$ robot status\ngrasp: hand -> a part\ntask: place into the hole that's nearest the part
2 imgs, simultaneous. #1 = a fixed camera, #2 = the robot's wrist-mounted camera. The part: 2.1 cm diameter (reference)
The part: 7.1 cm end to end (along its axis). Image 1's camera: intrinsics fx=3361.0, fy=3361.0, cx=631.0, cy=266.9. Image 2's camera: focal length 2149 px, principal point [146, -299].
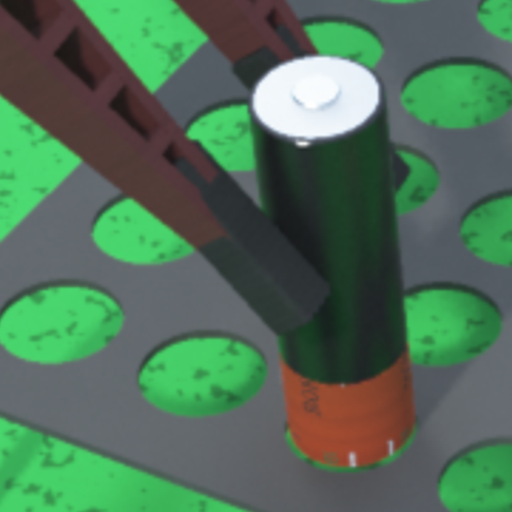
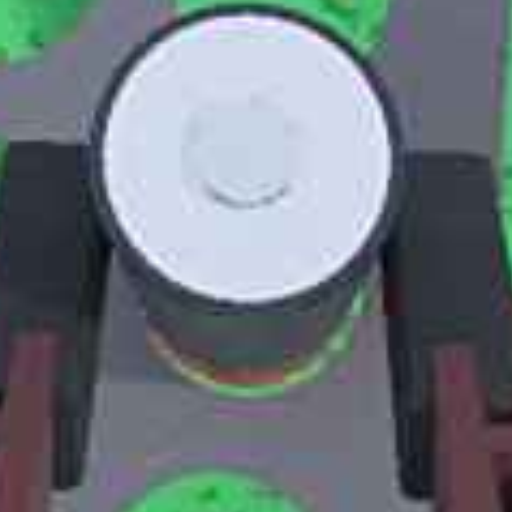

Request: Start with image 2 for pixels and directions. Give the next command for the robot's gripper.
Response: Swing the part's tail end 3 degrees left, pivoting on its tip. Then guide it straight in.
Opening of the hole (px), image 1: [351, 426]
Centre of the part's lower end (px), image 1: [352, 422]
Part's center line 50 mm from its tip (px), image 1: [327, 195]
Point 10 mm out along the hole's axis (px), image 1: [347, 381]
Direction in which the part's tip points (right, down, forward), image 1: [0.02, 0.73, 0.68]
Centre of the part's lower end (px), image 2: [244, 275]
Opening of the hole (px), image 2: [248, 277]
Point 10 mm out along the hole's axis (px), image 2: [244, 264]
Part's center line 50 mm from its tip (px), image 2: [245, 199]
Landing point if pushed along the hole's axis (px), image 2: [244, 276]
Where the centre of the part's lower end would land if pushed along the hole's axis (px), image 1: [352, 425]
